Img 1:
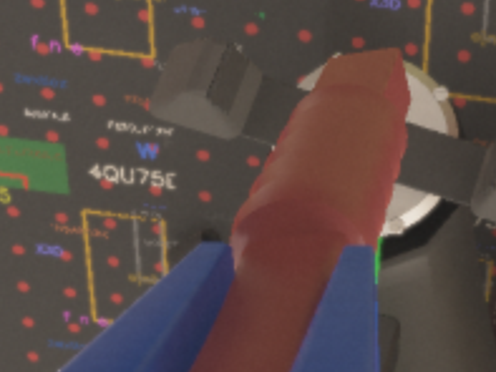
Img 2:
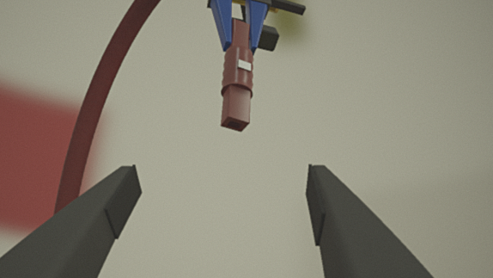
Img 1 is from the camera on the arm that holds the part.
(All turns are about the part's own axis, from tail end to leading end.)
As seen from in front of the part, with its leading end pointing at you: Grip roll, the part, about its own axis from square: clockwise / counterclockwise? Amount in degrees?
clockwise, 9°
